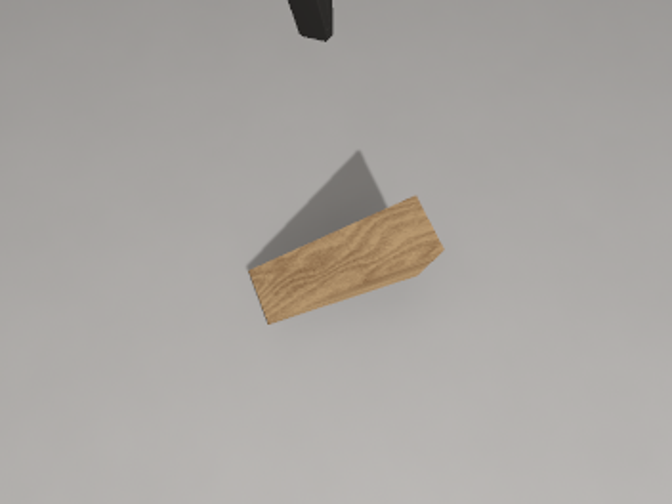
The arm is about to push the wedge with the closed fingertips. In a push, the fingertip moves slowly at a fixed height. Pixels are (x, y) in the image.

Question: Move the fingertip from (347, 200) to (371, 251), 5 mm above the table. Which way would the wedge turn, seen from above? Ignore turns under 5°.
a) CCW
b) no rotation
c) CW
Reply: c
